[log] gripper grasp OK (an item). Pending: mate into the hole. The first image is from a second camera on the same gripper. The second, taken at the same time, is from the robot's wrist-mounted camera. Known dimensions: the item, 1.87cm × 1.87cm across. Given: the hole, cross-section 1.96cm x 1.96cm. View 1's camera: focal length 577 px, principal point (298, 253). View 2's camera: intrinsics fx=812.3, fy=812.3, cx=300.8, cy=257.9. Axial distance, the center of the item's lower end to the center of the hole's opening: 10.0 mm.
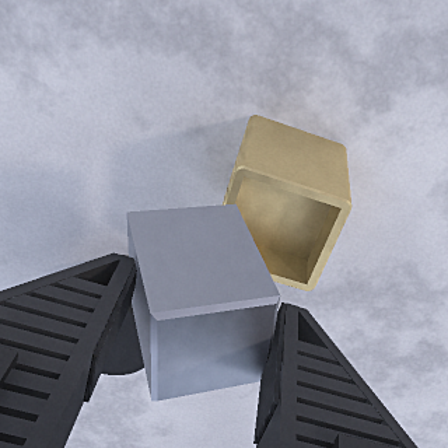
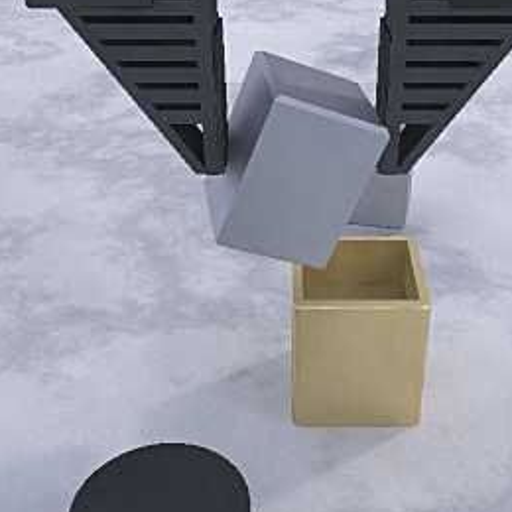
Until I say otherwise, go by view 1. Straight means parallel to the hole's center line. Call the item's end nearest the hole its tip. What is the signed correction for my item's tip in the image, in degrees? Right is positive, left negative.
23°
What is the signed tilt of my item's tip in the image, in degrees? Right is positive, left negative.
-23°
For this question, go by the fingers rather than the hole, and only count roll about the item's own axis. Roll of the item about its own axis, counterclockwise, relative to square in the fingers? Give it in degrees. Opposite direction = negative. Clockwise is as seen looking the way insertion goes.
12
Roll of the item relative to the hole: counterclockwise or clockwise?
counterclockwise
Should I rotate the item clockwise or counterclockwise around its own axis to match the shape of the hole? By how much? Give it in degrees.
clockwise, 12 deg
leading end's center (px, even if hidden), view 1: (181, 248)
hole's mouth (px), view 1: (277, 233)
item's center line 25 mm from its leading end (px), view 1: (213, 347)
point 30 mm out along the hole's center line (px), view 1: (265, 335)
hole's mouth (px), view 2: (357, 268)
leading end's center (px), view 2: (260, 228)
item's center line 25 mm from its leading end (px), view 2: (319, 95)
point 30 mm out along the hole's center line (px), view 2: (365, 108)
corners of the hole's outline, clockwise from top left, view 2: (302, 240), (407, 240), (420, 300), (302, 300)
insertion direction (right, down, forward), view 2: [0.00, 0.85, 0.53]
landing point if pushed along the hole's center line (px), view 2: (262, 278)
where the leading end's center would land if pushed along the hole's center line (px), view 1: (191, 220)
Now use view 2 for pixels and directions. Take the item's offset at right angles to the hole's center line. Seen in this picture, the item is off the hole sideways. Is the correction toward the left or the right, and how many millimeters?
Toward the right, 17 mm
